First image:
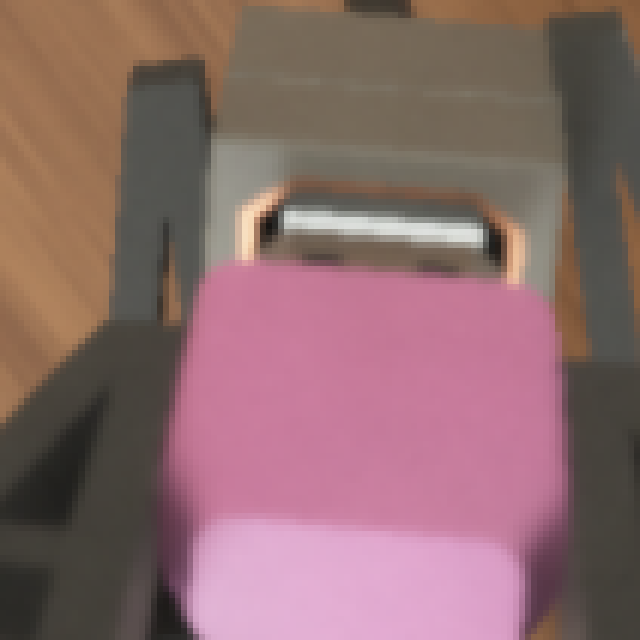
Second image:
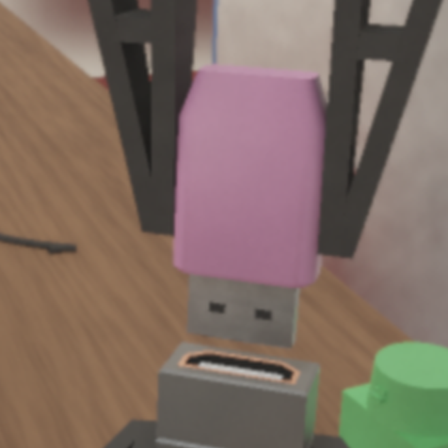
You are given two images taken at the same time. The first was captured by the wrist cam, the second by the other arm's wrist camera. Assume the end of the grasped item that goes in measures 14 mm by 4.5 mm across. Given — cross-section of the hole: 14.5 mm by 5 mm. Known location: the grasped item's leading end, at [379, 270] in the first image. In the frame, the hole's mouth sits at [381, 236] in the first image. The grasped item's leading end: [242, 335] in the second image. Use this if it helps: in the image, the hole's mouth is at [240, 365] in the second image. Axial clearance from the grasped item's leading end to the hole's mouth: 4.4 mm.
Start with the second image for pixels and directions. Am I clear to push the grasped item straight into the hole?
Yes. It's lined up and straight, so guide it straight in.
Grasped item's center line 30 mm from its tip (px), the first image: [359, 541]
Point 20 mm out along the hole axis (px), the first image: [370, 395]
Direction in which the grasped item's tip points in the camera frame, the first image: [0.11, -0.25, 0.96]
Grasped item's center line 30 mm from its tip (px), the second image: [256, 111]
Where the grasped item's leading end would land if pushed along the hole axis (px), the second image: [240, 366]
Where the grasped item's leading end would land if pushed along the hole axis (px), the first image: [381, 239]
